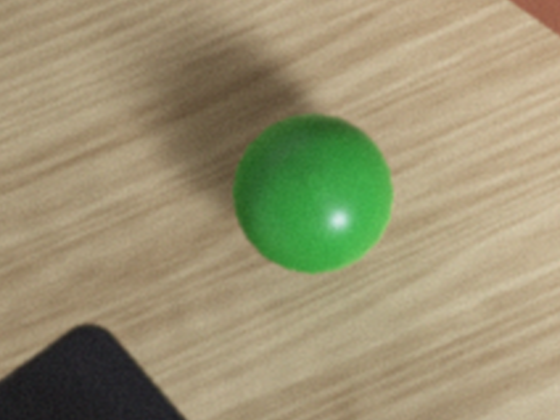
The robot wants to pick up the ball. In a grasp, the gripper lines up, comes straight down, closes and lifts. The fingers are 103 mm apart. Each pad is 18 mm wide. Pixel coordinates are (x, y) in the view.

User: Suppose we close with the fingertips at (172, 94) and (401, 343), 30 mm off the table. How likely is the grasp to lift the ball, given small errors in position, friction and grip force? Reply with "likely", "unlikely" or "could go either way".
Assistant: likely
